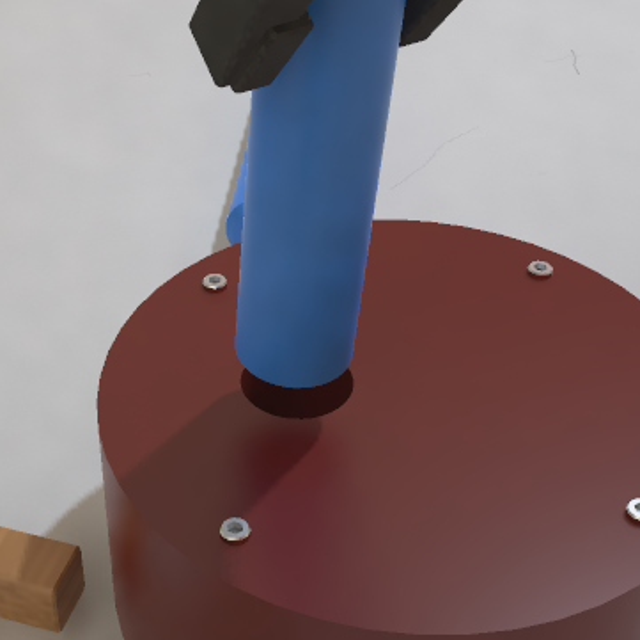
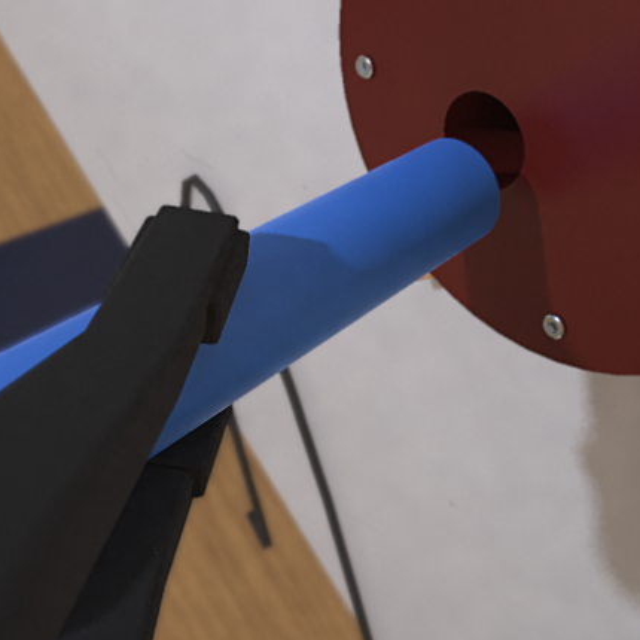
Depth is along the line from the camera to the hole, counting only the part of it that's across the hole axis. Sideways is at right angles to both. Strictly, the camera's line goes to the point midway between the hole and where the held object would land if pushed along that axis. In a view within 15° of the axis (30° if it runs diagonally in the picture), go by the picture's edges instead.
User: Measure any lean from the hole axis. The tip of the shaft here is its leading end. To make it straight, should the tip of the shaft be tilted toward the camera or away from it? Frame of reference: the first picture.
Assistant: The tip should be tilted 3° toward the camera.
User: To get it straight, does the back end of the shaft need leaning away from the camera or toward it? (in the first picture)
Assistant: Away from the camera
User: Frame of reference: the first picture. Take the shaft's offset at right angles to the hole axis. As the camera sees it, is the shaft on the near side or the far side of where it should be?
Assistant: the near side
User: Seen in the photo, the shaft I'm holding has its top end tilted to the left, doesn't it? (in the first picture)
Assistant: No
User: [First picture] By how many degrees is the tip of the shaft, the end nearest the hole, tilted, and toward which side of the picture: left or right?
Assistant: 3° to the left
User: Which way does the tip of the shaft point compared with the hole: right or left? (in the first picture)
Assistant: Left
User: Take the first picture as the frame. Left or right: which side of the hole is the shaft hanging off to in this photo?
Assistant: left
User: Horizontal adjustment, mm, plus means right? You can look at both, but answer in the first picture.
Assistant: 1 mm
